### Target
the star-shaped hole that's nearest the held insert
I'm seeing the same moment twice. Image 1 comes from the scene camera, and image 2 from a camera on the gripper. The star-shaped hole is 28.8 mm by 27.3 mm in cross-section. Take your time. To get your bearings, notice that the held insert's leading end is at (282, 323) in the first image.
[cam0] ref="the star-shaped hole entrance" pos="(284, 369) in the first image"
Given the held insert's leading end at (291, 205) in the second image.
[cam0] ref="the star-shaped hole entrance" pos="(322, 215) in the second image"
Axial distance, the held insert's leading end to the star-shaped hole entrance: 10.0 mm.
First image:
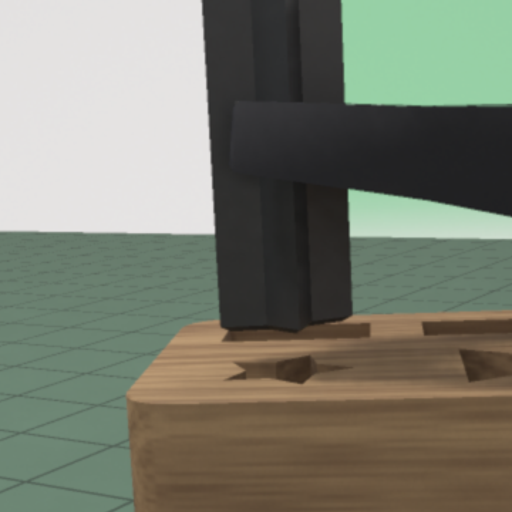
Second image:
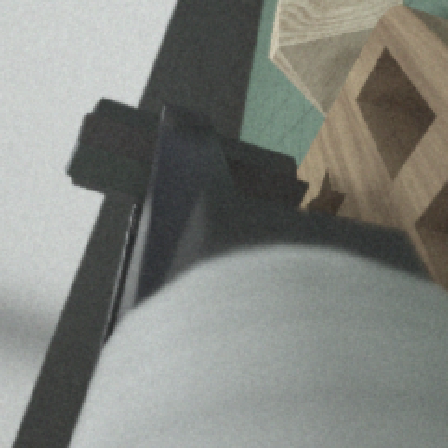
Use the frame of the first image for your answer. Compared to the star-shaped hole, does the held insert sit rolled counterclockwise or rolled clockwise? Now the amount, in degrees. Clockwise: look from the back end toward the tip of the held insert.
0°
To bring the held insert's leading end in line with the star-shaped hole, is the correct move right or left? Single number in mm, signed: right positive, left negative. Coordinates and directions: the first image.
0.0
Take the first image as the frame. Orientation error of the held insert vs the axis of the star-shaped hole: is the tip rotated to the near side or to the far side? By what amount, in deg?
0°
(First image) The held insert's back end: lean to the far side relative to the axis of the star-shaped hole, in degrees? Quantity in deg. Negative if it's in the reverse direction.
0
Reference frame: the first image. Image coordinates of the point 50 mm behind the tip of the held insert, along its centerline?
(270, 81)
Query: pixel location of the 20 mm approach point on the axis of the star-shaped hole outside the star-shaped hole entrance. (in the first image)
(280, 276)
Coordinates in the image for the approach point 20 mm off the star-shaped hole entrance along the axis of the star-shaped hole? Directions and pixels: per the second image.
(260, 195)
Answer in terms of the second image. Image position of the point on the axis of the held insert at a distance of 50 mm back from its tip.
(135, 156)
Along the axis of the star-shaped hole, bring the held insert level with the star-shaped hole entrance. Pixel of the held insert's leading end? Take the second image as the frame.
(322, 215)
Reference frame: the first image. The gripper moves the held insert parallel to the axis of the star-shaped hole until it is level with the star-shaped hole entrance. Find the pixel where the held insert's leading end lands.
(284, 369)
